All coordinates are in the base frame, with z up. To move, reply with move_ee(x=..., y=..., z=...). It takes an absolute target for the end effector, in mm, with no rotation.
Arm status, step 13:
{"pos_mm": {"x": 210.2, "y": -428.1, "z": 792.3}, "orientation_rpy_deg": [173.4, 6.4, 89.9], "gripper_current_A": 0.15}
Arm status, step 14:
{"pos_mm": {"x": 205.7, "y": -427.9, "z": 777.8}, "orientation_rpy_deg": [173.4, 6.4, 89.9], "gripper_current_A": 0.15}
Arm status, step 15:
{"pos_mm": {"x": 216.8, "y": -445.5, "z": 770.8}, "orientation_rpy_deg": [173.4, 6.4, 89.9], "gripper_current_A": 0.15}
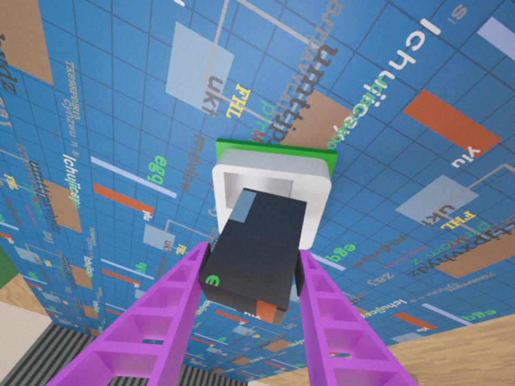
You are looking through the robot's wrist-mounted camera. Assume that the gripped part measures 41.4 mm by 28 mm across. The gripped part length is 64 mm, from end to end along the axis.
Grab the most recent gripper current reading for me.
0.15 A
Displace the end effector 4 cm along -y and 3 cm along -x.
move_ee(x=186.8, y=-485.5, z=770.8)
